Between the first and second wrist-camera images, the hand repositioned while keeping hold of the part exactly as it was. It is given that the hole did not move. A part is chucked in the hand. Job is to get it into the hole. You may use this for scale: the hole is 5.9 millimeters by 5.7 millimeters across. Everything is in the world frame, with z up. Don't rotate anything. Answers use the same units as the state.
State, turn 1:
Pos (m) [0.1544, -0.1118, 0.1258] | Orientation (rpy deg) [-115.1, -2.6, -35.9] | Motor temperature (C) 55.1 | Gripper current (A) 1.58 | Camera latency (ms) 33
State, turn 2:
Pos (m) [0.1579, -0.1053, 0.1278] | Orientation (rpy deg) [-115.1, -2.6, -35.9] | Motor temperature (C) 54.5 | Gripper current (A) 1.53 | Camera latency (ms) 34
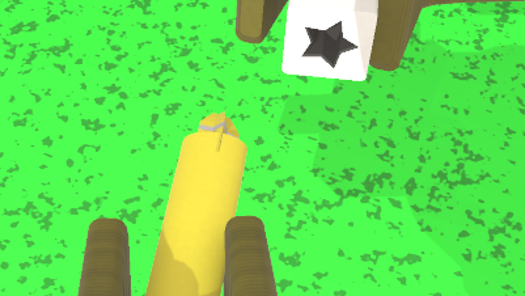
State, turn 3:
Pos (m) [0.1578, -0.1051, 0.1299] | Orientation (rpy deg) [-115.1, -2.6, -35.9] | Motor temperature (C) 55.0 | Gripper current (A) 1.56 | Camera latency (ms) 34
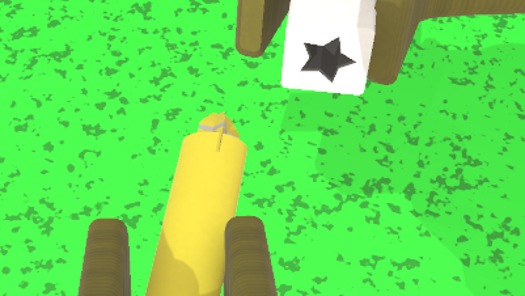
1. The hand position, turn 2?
[0.1579, -0.1053, 0.1278]

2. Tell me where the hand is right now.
[0.1578, -0.1051, 0.1299]
